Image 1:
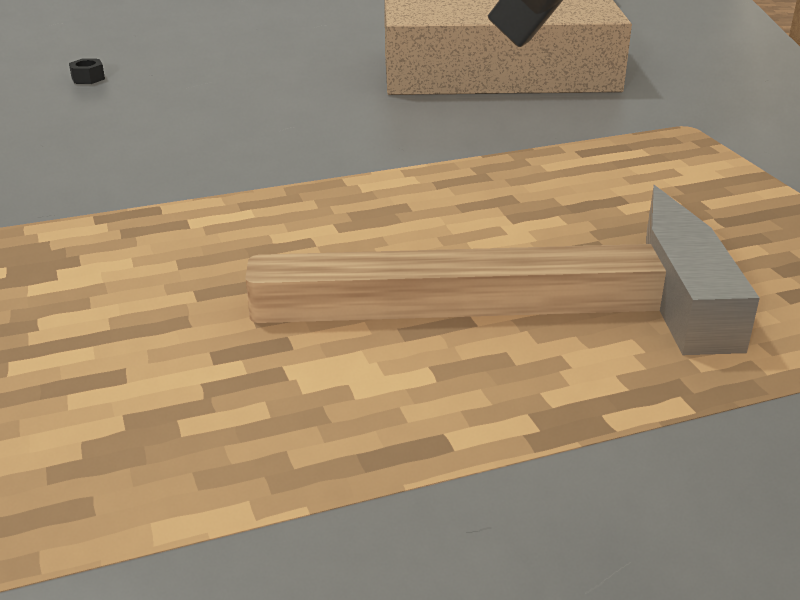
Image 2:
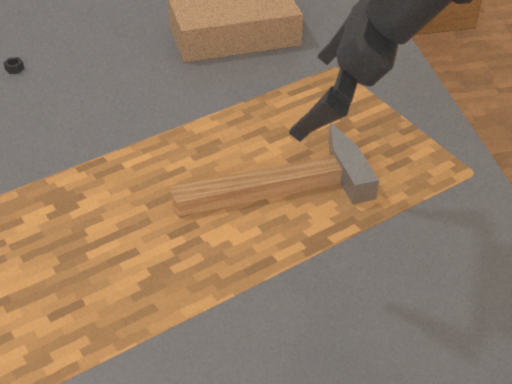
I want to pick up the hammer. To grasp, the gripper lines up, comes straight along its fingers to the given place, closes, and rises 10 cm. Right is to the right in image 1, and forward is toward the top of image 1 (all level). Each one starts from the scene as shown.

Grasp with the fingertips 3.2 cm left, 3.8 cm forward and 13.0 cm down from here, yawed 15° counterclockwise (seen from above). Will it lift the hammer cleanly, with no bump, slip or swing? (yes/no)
no

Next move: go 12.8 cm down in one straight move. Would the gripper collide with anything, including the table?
Yes

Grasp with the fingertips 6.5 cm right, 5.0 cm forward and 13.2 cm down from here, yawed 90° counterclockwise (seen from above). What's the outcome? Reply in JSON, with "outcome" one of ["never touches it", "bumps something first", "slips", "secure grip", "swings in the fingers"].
{"outcome": "secure grip"}
